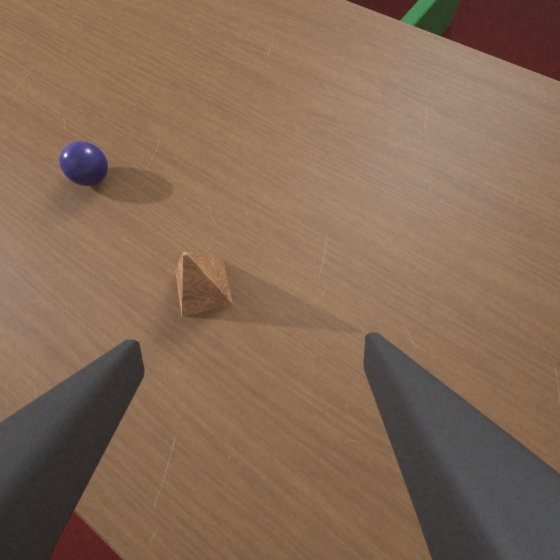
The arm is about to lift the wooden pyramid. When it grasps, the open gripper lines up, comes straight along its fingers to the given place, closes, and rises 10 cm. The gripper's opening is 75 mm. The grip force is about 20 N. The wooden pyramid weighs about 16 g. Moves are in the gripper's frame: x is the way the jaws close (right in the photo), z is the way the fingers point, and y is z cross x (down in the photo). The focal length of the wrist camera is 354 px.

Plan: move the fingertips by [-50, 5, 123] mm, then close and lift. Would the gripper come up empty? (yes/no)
no
